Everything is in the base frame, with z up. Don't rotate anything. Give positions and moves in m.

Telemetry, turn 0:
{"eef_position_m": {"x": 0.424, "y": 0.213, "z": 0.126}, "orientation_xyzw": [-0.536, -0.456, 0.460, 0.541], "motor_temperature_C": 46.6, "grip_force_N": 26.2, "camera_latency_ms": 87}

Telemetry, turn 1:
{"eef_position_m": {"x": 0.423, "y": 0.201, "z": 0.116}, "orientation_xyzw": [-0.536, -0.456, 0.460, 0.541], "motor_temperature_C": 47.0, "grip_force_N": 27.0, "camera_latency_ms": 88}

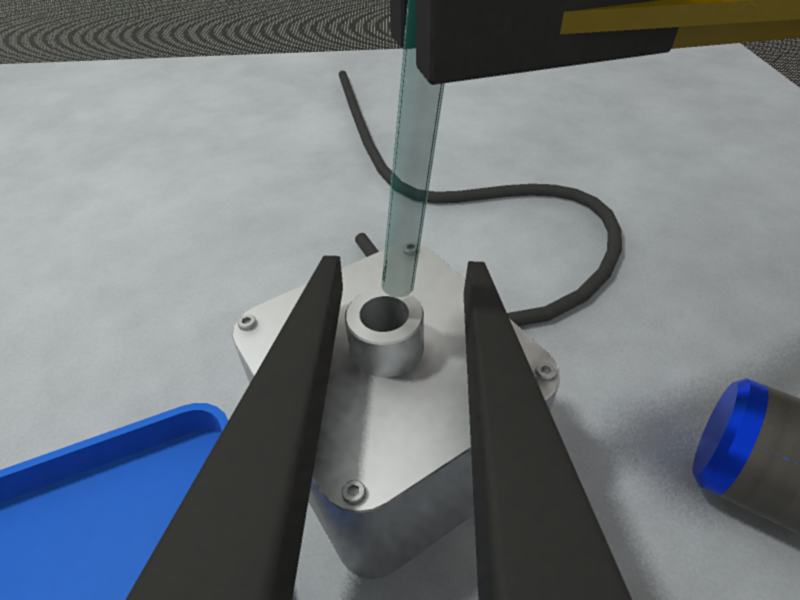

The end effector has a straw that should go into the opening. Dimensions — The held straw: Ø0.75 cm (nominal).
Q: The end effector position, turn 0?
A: {"x": 0.424, "y": 0.213, "z": 0.126}
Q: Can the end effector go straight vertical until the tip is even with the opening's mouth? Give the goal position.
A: {"x": 0.423, "y": 0.201, "z": 0.110}
